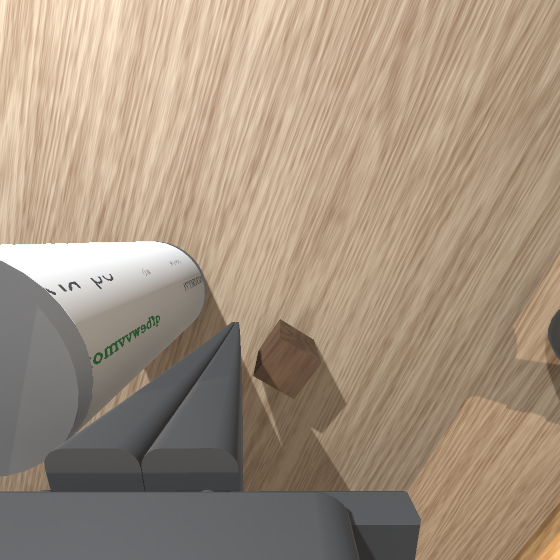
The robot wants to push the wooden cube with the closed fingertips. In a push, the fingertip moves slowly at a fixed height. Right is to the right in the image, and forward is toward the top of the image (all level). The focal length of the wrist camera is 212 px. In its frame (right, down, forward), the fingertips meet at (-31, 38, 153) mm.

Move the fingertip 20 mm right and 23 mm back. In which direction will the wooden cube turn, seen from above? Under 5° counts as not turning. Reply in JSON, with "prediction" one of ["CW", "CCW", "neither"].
{"prediction": "CCW"}

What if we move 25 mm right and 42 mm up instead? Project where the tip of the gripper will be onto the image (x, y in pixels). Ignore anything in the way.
(268, 367)

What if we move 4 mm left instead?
(230, 332)
